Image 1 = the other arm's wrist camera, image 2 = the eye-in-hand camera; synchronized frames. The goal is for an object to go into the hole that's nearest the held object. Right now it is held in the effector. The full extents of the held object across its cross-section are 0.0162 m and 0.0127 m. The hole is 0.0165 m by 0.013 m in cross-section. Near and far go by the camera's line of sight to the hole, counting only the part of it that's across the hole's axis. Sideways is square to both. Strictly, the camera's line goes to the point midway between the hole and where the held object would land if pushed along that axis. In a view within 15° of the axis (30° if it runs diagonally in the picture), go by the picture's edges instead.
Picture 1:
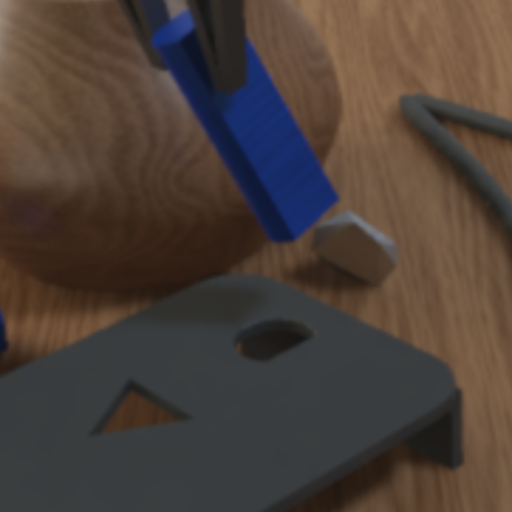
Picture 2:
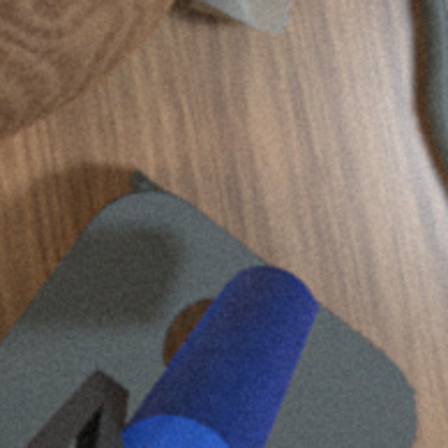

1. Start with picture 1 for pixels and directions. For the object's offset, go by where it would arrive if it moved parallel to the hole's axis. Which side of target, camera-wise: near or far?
Far.
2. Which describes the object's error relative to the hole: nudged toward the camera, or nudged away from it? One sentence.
It's nudged away from the camera.
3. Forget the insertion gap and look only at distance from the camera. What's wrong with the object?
Too far from the camera.
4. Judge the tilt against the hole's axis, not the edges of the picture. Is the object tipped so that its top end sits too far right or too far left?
left
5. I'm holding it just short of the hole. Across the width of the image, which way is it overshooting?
To the right.
